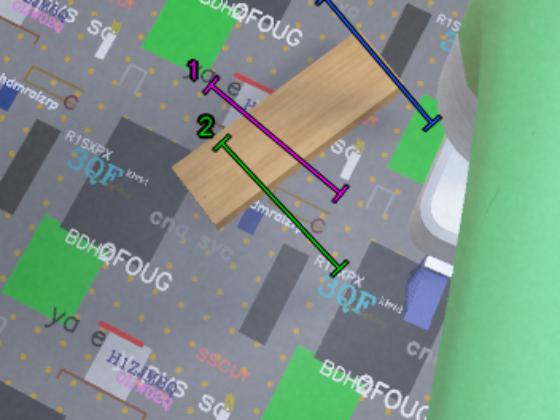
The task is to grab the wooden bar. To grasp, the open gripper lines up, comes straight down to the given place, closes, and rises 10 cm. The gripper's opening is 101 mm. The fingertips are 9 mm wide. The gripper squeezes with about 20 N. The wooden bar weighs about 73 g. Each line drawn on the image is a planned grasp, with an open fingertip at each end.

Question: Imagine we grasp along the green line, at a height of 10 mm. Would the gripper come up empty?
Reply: Yes.
